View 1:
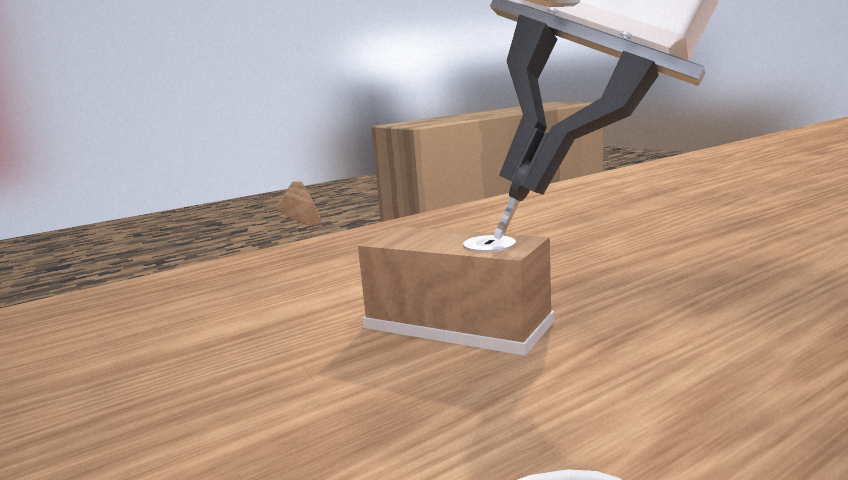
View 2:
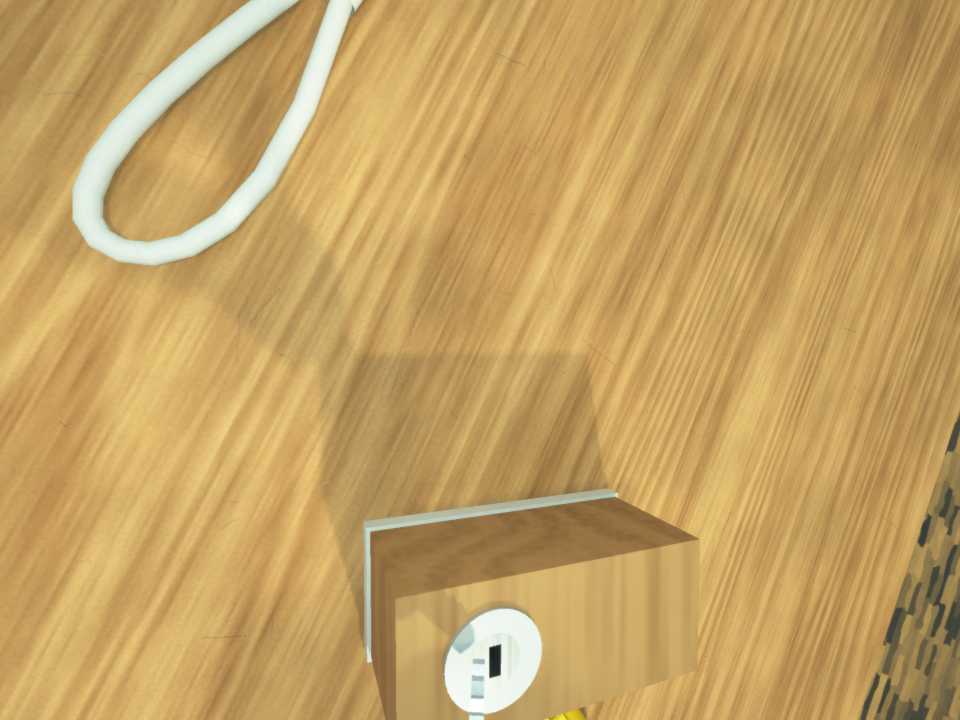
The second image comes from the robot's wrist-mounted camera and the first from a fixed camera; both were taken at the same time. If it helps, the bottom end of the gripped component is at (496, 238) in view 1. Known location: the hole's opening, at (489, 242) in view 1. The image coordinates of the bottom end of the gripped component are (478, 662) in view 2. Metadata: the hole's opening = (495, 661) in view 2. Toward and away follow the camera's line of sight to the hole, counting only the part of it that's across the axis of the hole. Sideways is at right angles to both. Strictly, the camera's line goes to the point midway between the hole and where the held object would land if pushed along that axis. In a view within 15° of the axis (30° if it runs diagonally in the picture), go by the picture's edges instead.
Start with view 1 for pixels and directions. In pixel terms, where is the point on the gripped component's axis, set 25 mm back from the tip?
(519, 190)
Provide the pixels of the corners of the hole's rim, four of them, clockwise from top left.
(483, 244), (489, 239), (495, 240), (489, 244)
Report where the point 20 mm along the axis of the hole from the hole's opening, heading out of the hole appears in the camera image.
(487, 201)
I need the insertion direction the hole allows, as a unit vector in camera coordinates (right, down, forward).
[0.08, 0.96, 0.27]
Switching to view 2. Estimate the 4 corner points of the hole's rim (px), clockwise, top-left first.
(489, 646), (501, 643), (501, 675), (489, 678)
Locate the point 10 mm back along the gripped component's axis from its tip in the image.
(476, 707)
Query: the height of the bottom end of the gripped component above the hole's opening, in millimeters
3.3 mm
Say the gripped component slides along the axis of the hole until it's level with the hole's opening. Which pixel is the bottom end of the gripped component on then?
(473, 653)
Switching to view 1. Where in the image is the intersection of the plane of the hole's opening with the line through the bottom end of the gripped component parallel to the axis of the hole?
(497, 244)
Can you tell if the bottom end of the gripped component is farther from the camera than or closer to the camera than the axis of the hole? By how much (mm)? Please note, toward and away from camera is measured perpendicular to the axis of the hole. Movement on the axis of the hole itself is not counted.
closer, 5.2 mm
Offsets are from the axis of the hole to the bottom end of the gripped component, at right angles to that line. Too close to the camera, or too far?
Too close.
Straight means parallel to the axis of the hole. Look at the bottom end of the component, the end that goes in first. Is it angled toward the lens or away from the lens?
toward
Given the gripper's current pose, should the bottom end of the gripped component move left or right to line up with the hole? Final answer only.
left
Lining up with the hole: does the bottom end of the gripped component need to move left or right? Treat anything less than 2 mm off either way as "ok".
left
